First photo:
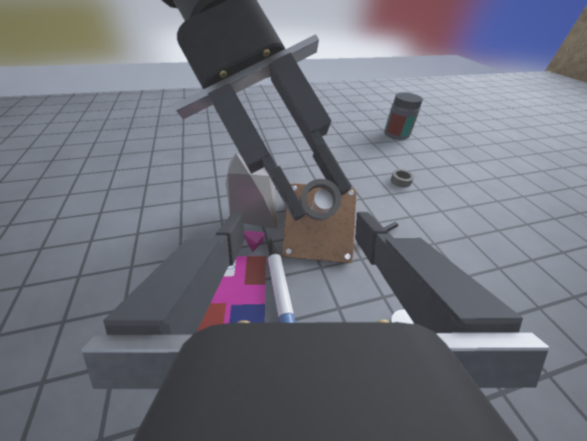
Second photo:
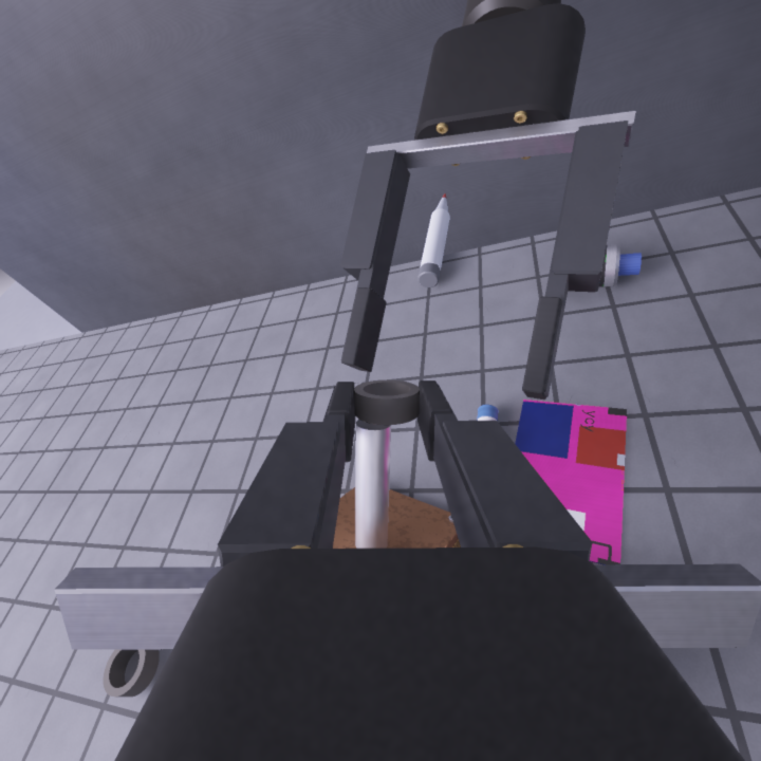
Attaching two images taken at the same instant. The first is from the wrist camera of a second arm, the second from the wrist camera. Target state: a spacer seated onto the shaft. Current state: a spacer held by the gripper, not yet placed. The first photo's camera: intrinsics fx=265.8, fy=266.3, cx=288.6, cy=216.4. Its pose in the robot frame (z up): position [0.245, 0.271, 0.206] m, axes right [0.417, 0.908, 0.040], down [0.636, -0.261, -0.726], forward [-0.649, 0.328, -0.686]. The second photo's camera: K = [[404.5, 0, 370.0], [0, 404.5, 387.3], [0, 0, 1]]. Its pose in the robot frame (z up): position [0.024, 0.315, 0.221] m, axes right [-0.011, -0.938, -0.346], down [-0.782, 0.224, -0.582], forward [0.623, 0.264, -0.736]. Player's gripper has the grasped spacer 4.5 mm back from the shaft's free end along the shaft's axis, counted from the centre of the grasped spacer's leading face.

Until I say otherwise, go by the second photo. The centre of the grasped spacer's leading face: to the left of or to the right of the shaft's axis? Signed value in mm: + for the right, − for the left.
5.5
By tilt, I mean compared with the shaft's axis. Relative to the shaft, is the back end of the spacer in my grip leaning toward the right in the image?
No
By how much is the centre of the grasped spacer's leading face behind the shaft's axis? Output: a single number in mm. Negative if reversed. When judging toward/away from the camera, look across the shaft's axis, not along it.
0.5
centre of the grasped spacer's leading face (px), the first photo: x=319, y=201
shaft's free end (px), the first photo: x=324, y=198
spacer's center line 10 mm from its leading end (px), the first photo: x=320, y=198
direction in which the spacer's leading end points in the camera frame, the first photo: [-0.02, 0.13, 0.99]
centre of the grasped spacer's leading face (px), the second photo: x=386, y=413
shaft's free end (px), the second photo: x=373, y=423
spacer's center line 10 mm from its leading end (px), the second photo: x=386, y=391
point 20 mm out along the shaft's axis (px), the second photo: x=374, y=378
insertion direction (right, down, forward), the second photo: [-0.01, 0.95, 0.31]
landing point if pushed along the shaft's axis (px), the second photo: x=386, y=423
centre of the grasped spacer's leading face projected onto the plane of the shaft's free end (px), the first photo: x=318, y=202
